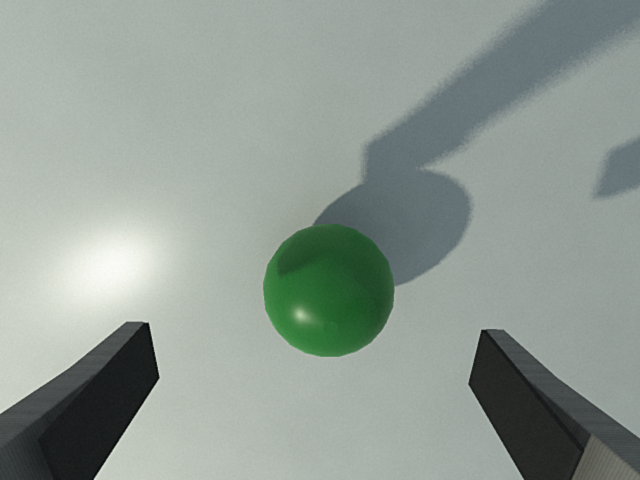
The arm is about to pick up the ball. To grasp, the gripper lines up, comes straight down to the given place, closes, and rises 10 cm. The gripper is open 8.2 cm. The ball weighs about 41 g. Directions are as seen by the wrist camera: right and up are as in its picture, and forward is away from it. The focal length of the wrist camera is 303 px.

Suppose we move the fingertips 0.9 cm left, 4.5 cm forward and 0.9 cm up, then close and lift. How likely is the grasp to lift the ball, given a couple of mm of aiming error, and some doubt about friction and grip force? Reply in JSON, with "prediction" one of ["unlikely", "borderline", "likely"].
{"prediction": "likely"}

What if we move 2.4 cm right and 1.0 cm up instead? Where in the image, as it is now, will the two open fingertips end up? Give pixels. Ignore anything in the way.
[247, 310] and [565, 317]

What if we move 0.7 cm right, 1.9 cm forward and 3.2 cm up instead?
[208, 230] and [464, 236]
